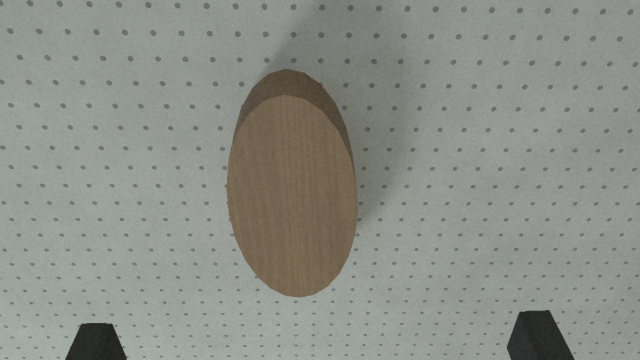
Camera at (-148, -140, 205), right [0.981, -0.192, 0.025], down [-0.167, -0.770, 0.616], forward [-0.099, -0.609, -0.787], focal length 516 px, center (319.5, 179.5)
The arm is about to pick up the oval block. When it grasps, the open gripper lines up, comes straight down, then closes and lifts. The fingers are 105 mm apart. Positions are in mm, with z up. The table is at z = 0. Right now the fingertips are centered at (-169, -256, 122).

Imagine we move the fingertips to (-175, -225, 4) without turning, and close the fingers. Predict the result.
The fingers miss it, and close on air.

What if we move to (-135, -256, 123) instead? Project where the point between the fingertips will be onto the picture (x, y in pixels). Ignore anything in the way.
(446, 320)

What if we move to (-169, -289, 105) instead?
(335, 350)
